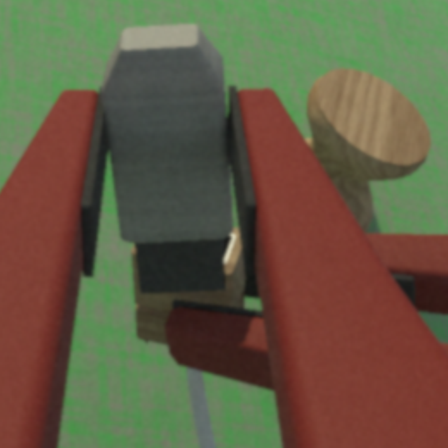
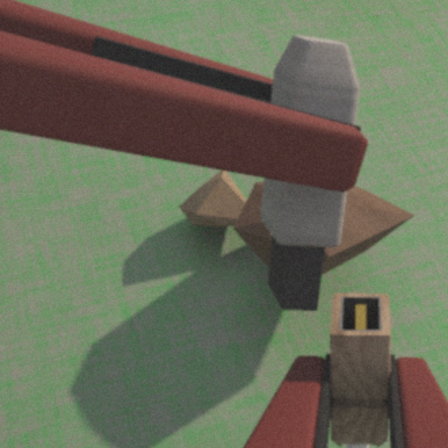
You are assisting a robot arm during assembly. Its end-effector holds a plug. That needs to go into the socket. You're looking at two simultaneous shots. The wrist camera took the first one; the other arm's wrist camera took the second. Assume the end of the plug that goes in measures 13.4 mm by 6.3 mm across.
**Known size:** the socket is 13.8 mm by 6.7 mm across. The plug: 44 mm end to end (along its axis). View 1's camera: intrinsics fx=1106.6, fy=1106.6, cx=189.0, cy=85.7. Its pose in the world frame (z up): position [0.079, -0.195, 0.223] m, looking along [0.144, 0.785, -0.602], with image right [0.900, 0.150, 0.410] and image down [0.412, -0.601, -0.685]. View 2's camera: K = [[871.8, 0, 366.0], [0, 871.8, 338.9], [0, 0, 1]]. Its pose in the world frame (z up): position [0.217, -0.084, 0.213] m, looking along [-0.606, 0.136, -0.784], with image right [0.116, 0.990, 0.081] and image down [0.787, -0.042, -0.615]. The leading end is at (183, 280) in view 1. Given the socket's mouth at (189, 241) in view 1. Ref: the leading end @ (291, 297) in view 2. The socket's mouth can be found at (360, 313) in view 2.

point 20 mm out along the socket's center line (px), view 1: (187, 152)
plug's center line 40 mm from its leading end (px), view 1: (161, 58)
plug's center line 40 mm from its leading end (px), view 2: (317, 62)
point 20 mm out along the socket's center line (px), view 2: (362, 207)
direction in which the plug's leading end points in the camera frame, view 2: [-0.13, 0.92, 0.36]
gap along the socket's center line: 4.2 mm
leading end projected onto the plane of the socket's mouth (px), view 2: (292, 318)
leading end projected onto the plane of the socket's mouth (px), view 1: (183, 298)
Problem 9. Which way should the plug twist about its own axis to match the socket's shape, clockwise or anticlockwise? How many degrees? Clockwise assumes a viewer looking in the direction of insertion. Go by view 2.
clockwise, 16 degrees
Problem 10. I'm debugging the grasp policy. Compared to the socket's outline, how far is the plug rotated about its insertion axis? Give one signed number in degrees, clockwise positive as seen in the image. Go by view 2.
-16°
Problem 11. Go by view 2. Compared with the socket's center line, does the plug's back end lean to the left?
no
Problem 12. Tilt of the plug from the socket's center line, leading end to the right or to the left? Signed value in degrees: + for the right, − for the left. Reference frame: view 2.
-7
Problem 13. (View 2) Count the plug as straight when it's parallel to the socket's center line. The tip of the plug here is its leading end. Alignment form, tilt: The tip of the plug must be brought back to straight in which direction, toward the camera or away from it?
The tip must be brought back 6° away from the camera.
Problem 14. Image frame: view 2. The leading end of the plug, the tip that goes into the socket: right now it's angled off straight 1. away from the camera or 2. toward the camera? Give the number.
2
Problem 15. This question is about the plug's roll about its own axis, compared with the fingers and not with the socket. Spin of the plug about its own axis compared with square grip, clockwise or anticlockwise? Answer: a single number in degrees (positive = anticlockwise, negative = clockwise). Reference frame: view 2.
-2
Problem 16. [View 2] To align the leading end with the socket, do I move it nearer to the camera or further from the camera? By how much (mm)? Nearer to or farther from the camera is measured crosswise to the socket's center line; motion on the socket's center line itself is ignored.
further, 2.2 mm
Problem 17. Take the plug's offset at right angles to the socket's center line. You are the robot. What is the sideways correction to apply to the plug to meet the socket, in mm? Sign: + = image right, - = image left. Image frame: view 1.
+1.1 mm
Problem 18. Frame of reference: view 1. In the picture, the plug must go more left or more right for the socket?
More right
